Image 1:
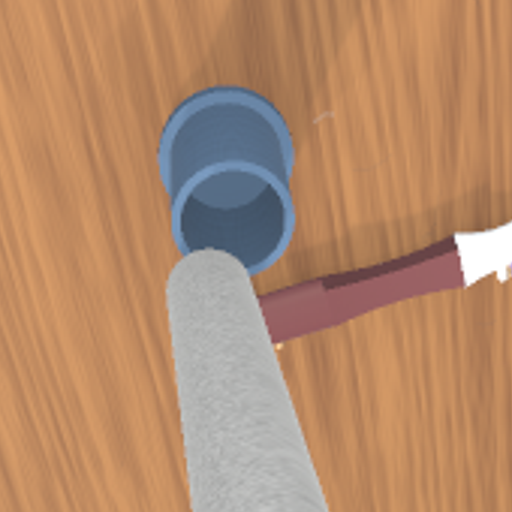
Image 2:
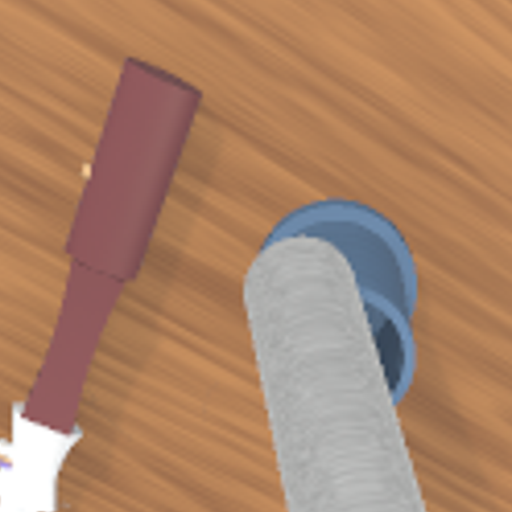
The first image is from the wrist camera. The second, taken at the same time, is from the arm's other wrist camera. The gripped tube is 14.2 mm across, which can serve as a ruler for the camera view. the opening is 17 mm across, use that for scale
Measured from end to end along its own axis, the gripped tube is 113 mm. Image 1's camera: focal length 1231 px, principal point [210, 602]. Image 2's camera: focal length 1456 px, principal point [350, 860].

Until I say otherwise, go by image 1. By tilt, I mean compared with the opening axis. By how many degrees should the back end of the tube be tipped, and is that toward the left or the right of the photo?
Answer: 3°, toward the left.

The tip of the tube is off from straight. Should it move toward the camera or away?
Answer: toward

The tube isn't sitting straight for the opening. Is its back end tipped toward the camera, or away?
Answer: Toward

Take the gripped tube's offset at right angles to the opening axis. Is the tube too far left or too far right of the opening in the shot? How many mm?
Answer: Left, 5 mm

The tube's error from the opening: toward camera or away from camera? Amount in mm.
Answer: Away from camera, 10 mm.

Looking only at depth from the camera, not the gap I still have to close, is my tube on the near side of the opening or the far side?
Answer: It's on the far side.

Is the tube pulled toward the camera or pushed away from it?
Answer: pushed
